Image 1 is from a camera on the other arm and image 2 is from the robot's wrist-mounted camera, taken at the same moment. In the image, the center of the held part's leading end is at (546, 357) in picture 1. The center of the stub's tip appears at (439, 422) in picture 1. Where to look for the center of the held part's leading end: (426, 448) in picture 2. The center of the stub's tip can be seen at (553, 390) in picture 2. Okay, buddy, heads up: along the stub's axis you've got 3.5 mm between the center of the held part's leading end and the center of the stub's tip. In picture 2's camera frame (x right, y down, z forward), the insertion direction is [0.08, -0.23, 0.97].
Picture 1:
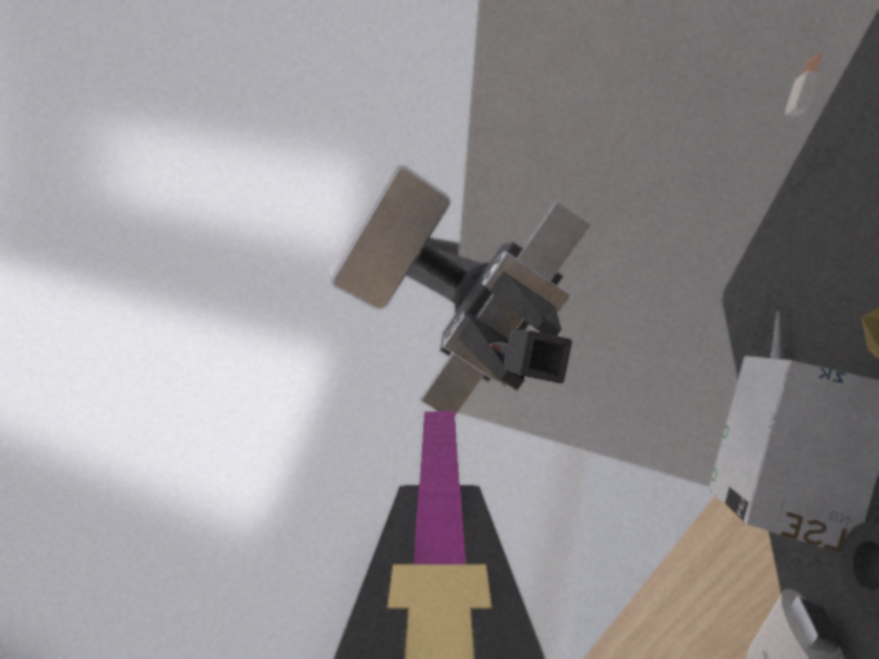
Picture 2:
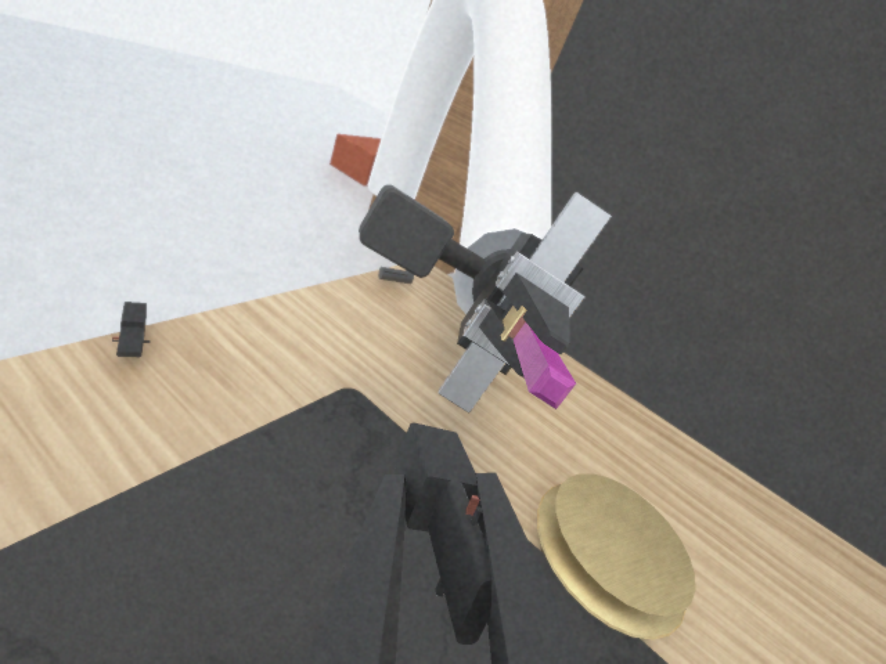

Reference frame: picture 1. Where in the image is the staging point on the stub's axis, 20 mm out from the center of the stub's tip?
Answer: (439, 390)

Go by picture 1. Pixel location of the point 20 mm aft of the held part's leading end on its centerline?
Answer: (526, 353)

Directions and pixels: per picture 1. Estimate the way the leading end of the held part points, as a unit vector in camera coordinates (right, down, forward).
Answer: [0.07, 0.00, -1.00]

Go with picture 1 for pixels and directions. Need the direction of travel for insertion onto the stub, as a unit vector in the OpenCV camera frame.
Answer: [0.00, 0.29, -0.96]

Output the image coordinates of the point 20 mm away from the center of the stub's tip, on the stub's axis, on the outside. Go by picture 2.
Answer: (569, 426)

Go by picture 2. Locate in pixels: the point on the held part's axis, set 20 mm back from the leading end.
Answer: (444, 504)

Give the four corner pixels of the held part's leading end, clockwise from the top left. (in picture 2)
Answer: (410, 421), (458, 432), (440, 475), (393, 465)

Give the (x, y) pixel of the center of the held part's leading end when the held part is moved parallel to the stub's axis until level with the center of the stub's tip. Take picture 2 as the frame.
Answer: (427, 442)

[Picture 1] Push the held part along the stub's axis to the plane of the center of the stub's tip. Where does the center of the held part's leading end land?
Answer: (549, 362)

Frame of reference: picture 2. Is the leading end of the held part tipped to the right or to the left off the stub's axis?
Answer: Left

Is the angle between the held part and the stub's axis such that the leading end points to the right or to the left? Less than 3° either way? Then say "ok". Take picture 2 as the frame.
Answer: Left

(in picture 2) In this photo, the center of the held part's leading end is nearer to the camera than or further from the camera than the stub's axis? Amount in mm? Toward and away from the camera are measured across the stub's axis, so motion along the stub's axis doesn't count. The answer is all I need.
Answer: Further, 12 mm

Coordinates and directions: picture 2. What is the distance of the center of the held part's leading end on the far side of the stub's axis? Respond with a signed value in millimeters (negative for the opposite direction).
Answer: 12

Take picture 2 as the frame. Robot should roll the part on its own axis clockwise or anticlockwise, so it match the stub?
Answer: clockwise

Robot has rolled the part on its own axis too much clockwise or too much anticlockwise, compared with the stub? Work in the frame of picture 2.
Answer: anticlockwise

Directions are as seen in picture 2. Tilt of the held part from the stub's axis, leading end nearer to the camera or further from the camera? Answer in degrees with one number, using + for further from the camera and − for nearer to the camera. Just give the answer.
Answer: -6.9

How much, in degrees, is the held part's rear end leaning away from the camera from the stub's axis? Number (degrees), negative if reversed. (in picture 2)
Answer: 6.9

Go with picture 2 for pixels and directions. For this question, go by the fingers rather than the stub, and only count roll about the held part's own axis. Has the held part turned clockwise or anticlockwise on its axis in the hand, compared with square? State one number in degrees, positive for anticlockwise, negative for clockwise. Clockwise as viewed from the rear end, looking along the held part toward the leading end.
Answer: -21.5

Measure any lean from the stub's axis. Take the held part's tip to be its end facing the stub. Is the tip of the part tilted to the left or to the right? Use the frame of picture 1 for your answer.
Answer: The tip is tilted to the right.

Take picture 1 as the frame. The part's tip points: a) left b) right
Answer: b
